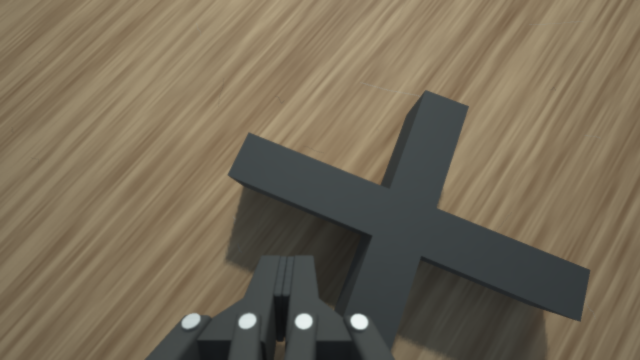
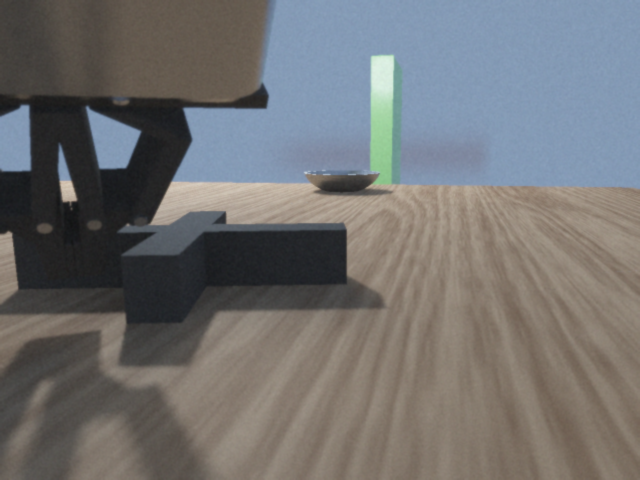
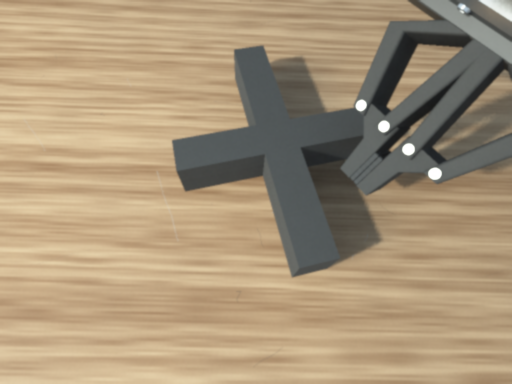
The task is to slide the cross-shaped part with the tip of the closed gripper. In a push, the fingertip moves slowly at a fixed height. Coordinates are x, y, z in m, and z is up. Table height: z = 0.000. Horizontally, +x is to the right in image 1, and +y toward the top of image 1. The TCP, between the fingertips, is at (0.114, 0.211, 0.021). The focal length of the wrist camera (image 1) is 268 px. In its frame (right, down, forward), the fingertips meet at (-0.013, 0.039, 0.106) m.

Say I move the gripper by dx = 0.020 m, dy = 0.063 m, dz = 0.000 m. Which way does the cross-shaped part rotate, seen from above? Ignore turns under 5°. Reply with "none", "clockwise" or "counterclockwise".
clockwise

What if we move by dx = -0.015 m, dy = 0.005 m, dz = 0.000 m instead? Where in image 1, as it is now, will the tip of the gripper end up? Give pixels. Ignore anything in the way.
(250, 264)
